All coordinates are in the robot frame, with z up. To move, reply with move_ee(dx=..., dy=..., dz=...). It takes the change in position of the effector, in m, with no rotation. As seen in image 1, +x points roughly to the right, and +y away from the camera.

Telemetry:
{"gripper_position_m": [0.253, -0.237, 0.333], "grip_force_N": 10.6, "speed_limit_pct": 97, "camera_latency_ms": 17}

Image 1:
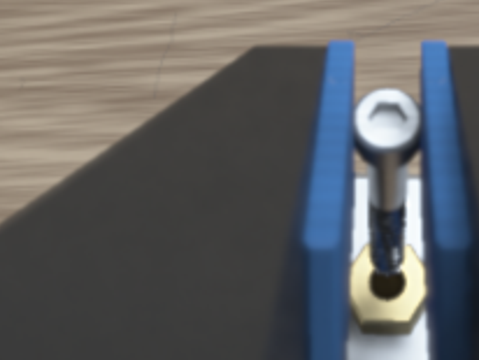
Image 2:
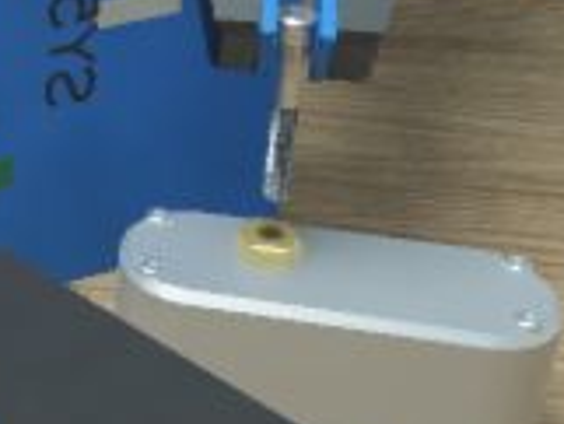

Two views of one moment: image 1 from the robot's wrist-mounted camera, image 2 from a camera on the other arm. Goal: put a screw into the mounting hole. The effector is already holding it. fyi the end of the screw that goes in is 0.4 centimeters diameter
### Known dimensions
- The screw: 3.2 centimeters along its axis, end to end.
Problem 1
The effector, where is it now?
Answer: [0.253, -0.237, 0.333]

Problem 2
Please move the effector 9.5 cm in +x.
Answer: move_ee(dx=0.095, dy=0.000, dz=0.000)
